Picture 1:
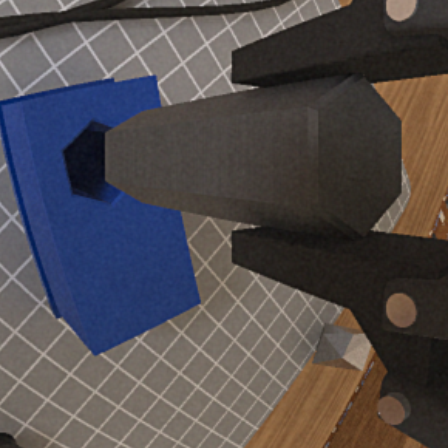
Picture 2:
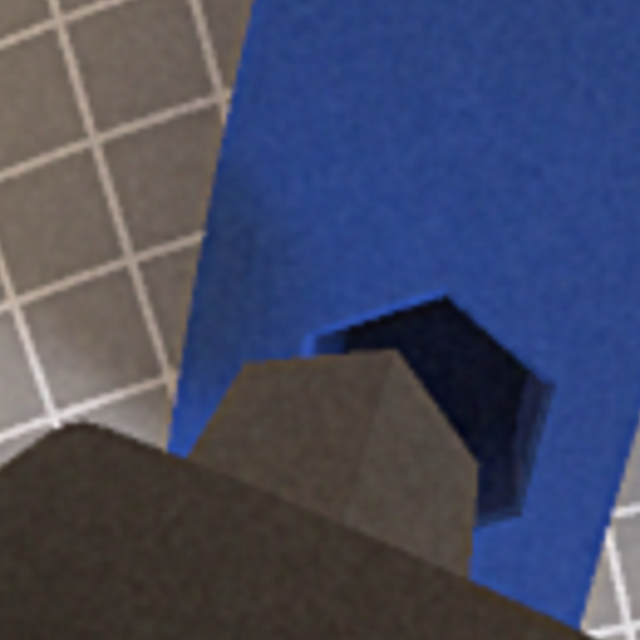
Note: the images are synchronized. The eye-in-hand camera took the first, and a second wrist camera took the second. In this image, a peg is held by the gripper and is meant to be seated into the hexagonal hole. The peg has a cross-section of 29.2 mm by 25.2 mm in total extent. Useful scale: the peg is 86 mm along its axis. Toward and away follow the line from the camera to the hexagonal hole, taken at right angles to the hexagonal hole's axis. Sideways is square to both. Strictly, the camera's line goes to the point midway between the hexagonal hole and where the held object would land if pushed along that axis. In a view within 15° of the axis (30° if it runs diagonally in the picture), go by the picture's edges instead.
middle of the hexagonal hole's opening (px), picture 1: x=103, y=163
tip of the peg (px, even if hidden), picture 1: x=140, y=156
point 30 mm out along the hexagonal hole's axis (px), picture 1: x=141, y=172
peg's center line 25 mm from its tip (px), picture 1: x=178, y=156
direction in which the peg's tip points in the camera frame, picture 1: [-0.66, 0.00, 0.75]
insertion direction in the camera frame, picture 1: [-0.69, -0.07, 0.72]
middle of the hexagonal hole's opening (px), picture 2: x=414, y=424
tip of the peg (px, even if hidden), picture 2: x=333, y=471
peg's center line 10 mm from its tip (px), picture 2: x=320, y=509
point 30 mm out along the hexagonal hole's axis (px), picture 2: x=391, y=503
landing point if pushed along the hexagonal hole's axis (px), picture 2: x=352, y=428
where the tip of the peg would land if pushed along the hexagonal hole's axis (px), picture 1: x=118, y=153

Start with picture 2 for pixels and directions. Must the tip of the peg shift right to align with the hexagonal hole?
yes

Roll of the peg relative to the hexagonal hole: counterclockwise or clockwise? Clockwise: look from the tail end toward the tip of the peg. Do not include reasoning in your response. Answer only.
clockwise

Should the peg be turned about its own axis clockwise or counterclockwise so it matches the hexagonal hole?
counterclockwise
